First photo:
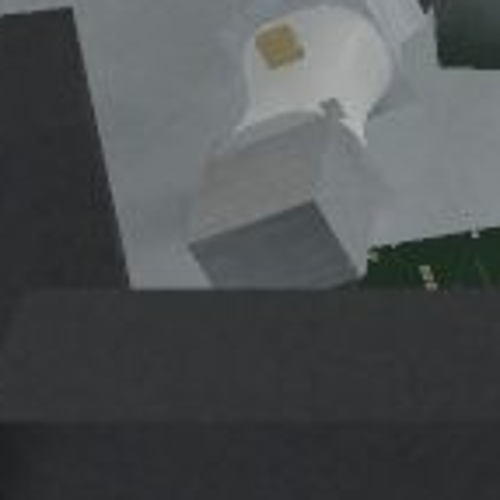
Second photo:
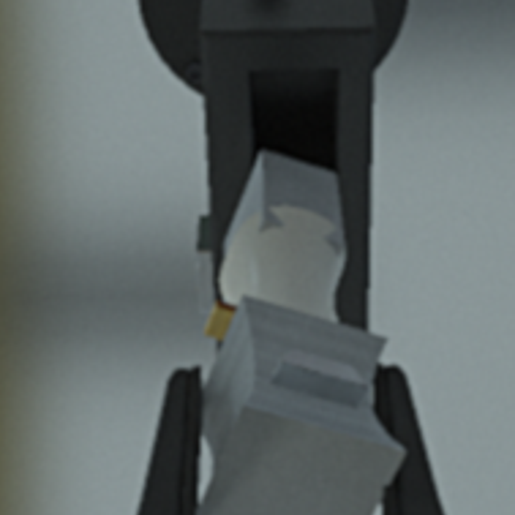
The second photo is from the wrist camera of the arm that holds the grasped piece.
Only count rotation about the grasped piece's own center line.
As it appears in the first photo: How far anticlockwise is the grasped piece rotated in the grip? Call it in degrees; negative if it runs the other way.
21.4
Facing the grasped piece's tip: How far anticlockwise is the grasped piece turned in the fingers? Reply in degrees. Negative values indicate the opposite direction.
21.4
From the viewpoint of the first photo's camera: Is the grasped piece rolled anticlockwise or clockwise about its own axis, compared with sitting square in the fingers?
anticlockwise
